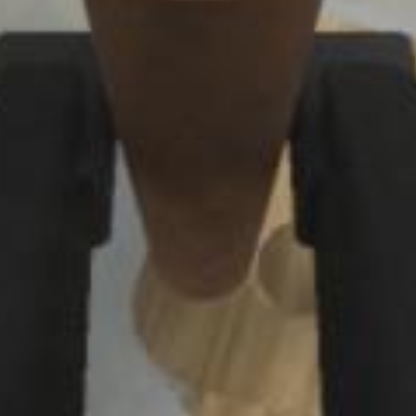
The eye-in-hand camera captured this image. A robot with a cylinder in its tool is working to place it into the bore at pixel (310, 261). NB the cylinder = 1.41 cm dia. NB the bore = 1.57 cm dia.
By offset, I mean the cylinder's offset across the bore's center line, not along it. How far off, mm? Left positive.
14.6 mm
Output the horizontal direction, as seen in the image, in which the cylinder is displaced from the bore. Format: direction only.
left
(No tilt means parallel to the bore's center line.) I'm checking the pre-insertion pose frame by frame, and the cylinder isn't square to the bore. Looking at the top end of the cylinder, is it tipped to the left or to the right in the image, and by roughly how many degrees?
To the right, about 4.8°
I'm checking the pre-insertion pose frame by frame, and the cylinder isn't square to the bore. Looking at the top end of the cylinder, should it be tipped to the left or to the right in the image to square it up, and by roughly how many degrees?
To the left, about 4.8°
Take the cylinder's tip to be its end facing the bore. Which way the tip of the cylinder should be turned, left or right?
It should be turned to the right.
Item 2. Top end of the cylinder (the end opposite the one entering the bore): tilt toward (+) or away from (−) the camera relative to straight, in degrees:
9.3°
